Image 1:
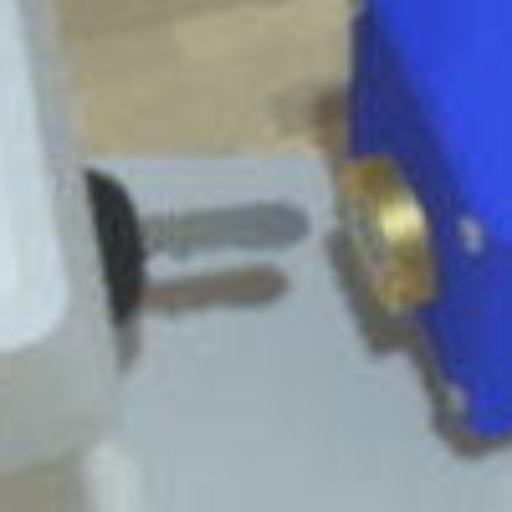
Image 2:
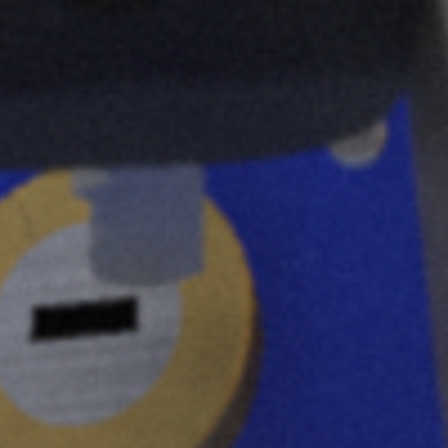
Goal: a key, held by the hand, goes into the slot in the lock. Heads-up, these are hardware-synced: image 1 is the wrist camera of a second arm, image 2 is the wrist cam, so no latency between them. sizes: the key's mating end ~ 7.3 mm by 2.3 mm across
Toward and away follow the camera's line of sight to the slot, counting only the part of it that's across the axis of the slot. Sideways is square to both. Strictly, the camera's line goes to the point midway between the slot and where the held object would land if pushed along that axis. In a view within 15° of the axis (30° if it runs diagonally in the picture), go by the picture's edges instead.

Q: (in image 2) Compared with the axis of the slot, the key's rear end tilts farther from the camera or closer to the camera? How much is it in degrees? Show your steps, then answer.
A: Tip at (148, 269)
30 mm back along its center line: (127, 97)
If it were straight, that would be at (38, 32)
The difference has a component of 94.8 px closer to the camera
At about 17.06 px/mm, that's 94.8 / 17.06 = 5.6 mm
Its rear end leans asin(5.6 / 30) = 11° that way, so its tip points farther from the camera
Final answer: Closer, 11 deg
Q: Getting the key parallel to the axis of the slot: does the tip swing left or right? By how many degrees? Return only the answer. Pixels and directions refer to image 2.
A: Right, 4 deg
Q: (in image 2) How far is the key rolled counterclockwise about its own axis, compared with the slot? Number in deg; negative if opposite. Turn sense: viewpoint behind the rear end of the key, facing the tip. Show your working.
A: Across its tip, its midline runs from (131, 270) to (165, 268)
Matched to the slot, that would run from (131, 270) to (165, 268)
So it's rolled about 0°
Final answer: 0
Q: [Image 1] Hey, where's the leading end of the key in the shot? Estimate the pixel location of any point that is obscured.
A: (307, 223)
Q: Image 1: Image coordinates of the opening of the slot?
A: (368, 239)
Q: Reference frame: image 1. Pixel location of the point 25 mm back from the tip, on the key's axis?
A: (136, 243)
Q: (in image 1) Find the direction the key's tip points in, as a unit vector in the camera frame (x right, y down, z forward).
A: [0.96, -0.10, 0.27]
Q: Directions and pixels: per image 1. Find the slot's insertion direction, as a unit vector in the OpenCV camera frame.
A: [0.92, -0.30, 0.25]
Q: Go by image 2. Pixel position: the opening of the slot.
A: (85, 319)
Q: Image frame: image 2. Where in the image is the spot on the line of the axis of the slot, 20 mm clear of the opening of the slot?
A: (12, 190)
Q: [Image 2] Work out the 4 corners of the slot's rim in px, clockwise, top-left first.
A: (32, 306), (140, 294), (139, 333), (29, 344)
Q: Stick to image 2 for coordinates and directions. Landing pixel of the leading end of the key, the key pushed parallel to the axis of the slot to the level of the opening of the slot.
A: (168, 313)
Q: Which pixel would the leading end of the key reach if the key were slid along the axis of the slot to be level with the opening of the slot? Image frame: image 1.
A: (354, 207)
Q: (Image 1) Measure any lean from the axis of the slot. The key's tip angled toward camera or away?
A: away
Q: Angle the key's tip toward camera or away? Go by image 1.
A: toward
